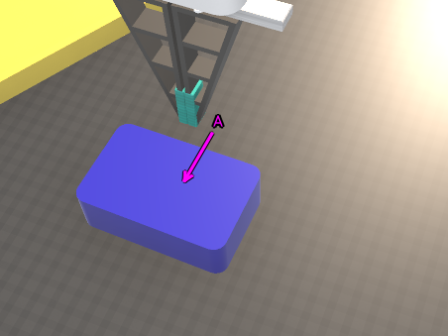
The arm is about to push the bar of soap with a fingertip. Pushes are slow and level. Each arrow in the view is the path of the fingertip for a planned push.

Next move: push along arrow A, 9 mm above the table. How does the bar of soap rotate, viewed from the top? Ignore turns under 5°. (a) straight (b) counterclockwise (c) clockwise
a

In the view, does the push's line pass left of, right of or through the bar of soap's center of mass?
Through it
